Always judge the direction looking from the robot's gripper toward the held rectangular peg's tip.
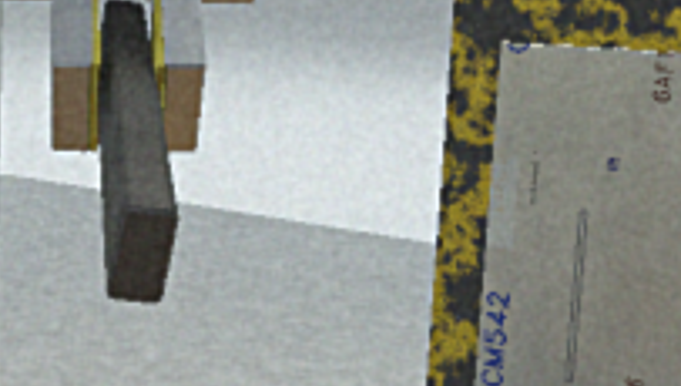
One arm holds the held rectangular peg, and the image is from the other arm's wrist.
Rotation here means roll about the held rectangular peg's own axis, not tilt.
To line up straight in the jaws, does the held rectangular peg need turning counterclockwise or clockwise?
clockwise
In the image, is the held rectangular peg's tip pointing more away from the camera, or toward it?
toward
